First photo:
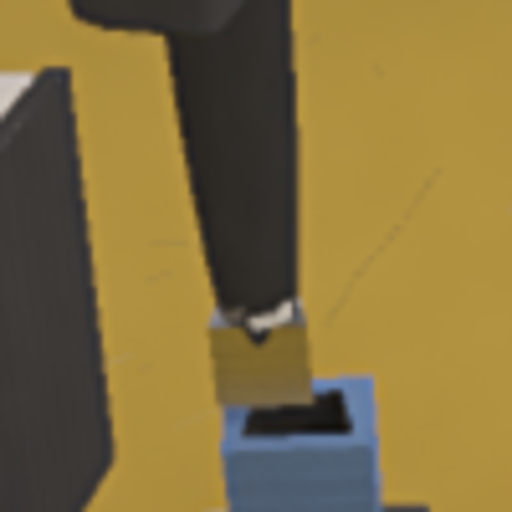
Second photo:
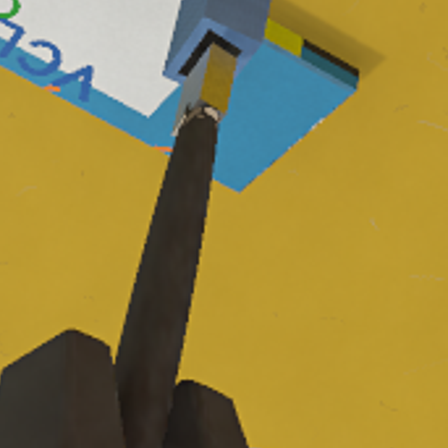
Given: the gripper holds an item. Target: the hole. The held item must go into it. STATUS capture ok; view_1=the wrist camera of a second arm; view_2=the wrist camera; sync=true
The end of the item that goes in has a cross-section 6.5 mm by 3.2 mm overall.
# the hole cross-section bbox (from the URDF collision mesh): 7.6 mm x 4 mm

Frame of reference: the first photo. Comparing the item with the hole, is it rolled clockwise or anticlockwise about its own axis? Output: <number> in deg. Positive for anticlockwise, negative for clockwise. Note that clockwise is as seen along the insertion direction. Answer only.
0

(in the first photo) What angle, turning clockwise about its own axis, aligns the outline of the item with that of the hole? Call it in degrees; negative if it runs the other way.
0

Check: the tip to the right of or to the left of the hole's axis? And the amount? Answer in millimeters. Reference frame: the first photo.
Left, 1.9 mm

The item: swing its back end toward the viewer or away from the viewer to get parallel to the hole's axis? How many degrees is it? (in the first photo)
0 deg
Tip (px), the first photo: x=266, y=390
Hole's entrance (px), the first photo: x=298, y=413
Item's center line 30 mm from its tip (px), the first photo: x=231, y=60
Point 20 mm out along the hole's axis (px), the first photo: x=277, y=205
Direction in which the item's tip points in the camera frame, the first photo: [-0.08, 0.74, 0.67]
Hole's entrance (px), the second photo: x=210, y=60
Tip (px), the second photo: x=212, y=66
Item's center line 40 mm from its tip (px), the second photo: x=138, y=402
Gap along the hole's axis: 2.8 mm
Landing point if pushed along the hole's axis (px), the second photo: x=216, y=47
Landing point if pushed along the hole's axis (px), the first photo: x=269, y=418
